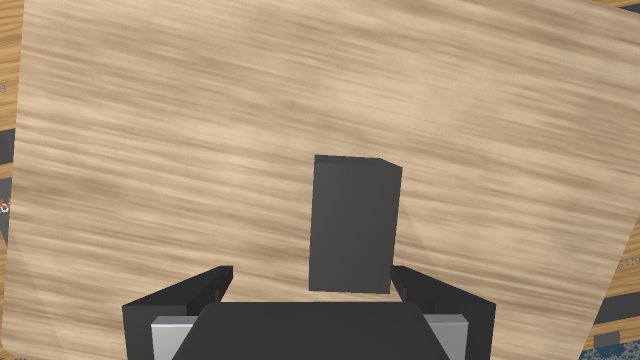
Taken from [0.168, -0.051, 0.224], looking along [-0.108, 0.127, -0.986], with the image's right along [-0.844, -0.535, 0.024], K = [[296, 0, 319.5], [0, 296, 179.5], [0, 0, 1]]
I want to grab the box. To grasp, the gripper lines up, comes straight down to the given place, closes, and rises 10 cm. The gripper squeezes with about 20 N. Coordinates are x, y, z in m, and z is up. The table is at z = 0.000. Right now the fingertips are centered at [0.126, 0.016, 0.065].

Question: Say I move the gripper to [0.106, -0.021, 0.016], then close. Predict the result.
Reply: It's held firmly, and lifts cleanly.

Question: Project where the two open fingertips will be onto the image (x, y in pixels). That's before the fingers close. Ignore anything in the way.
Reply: [300, 212] and [423, 212]
